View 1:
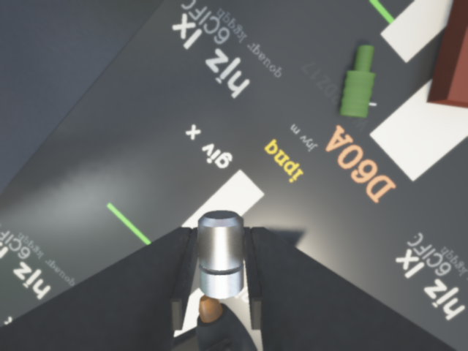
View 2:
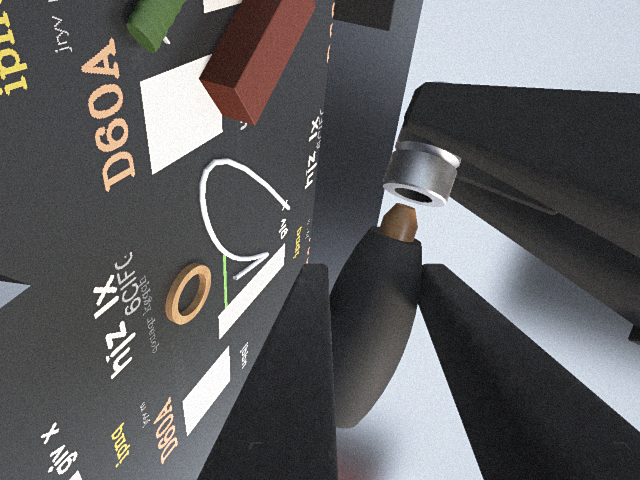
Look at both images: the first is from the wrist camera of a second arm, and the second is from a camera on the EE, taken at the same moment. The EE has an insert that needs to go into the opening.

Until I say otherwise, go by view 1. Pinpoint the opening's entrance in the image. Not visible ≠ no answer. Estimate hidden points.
x=221, y=286

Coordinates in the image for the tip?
x=205, y=297

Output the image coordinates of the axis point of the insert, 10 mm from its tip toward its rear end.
x=215, y=323

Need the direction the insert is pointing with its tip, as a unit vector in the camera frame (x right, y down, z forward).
[-0.34, -0.93, -0.15]

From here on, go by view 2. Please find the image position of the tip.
x=405, y=206

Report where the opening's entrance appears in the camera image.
x=413, y=195

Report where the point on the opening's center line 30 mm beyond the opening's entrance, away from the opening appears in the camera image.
x=368, y=327

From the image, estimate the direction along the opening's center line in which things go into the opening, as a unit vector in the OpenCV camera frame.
[0.33, -0.94, 0.09]

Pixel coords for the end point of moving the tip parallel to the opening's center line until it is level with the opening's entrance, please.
x=412, y=188

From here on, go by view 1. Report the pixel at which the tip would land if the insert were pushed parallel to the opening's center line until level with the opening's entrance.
x=204, y=286

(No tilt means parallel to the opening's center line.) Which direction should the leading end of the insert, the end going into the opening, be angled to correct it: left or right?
right

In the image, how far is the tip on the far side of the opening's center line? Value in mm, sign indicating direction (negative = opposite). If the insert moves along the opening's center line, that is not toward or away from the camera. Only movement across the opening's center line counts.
0.8
